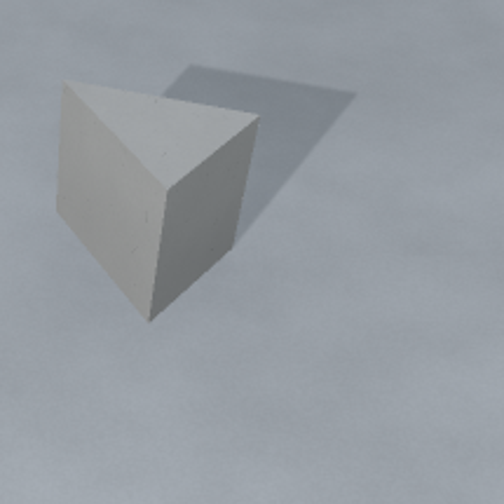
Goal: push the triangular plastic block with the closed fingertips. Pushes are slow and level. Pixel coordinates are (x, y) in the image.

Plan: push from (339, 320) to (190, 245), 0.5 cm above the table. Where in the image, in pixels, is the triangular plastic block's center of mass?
(152, 196)

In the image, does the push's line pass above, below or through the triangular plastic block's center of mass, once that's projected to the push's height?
Above it

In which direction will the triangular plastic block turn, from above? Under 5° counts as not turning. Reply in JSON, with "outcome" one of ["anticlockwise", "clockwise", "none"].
{"outcome": "anticlockwise"}
